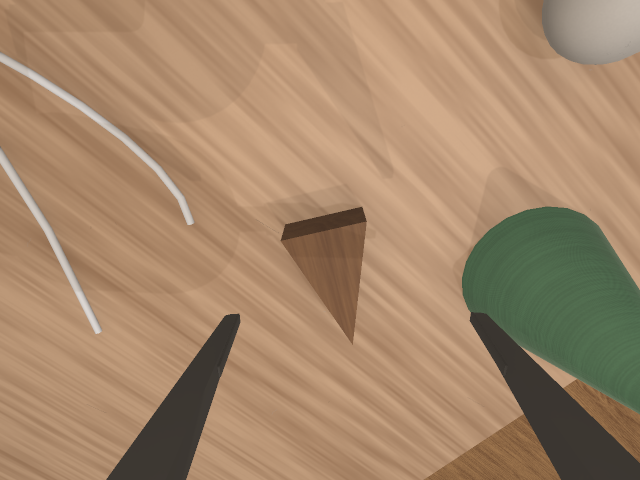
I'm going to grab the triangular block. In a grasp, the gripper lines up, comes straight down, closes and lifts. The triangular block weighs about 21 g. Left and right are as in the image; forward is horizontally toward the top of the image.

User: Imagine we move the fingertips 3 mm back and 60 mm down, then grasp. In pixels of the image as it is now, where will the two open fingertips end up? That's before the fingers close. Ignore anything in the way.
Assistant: [264, 257] and [429, 256]

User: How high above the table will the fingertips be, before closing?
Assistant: 12 mm

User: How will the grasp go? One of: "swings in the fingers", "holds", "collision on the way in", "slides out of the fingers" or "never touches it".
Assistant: holds

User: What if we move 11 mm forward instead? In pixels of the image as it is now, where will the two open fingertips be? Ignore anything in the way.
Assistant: [237, 292] and [474, 291]

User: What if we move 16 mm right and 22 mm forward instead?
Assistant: [280, 264] and [526, 262]

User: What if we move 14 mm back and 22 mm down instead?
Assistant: [252, 317] and [448, 315]

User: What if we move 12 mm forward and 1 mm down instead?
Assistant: [238, 290] and [474, 288]

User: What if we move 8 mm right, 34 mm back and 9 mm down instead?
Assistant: [267, 372] and [468, 372]

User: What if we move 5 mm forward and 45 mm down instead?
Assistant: [258, 256] and [438, 254]
